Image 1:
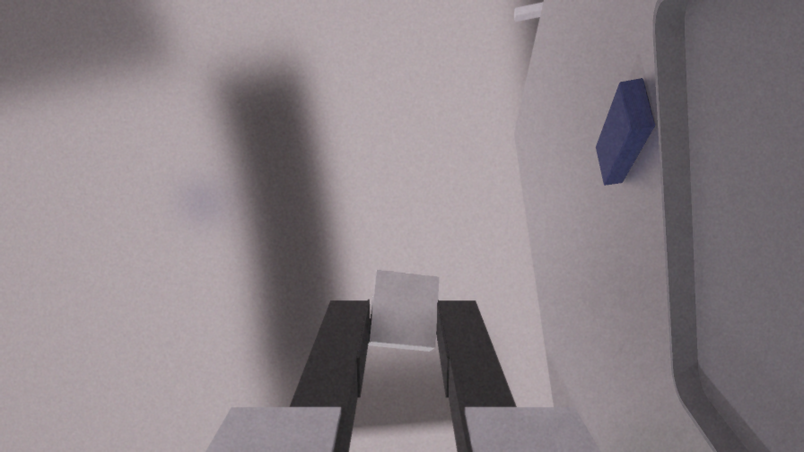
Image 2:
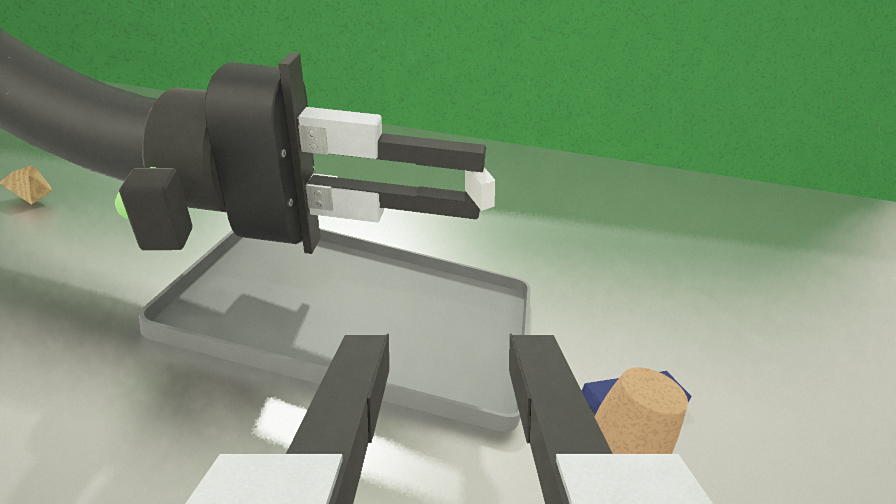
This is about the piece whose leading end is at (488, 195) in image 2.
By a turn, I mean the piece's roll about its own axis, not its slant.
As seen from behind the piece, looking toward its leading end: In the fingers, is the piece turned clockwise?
yes
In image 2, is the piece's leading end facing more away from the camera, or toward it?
toward
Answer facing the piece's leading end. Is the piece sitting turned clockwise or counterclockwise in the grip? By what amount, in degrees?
counterclockwise, 8°
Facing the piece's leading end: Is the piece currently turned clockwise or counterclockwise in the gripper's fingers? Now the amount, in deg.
counterclockwise, 8°
